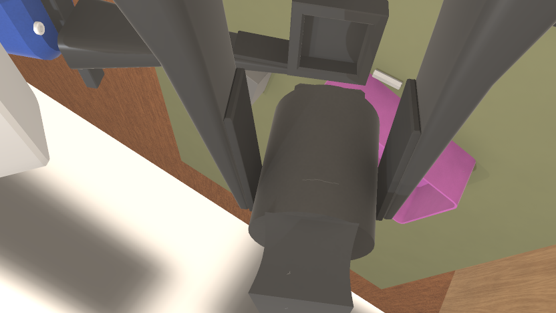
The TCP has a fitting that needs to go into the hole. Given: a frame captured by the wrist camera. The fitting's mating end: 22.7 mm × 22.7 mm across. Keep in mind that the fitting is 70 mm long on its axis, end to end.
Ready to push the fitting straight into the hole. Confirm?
Not yet. Swing the fitting's back end 3° right, pivoting on its tip. Twist it 5° clockwise, as seen from its back end. Then push it straight in.

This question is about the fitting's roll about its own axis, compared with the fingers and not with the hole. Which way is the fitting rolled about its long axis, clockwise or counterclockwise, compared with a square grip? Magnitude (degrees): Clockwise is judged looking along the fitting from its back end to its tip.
0°

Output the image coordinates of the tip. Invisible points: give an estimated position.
(328, 107)

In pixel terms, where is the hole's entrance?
(332, 49)

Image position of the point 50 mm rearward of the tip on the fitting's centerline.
(310, 239)

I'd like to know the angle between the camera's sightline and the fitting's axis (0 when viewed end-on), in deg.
48°

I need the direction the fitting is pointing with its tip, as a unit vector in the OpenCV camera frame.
[0.12, -0.87, 0.48]

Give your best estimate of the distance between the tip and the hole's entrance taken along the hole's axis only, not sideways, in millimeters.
30.6 mm

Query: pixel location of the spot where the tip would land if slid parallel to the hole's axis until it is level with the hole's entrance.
(332, 47)
